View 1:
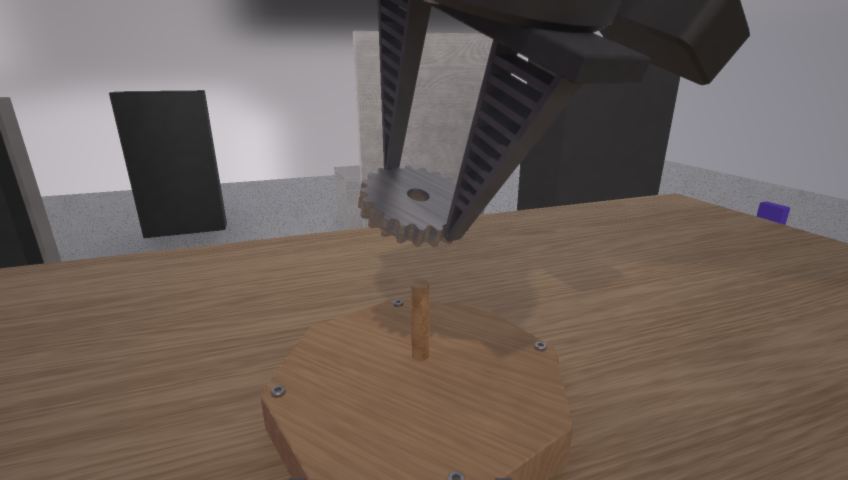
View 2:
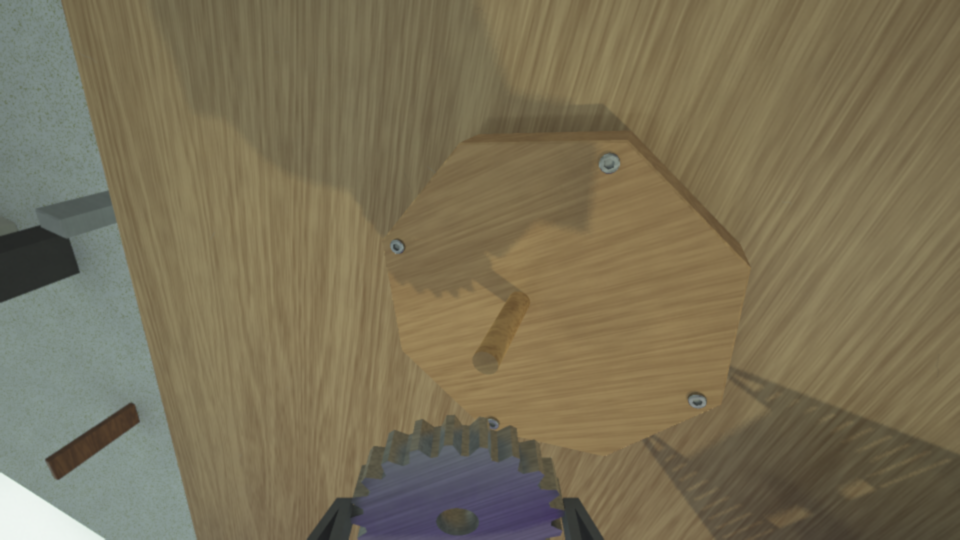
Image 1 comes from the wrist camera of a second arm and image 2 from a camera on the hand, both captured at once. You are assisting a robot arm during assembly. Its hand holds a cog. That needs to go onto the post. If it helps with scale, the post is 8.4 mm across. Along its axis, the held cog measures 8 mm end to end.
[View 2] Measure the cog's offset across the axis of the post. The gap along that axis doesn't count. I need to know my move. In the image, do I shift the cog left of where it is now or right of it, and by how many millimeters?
Left of it, 8.5 mm
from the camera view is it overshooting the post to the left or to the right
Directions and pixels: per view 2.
to the right
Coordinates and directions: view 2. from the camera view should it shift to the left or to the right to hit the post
to the left
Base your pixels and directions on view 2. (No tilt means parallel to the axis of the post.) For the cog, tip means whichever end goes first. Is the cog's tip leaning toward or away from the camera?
It's leaning away from the camera.
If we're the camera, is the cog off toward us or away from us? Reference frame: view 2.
away from us
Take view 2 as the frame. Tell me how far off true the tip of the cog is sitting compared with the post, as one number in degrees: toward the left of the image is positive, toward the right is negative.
19°
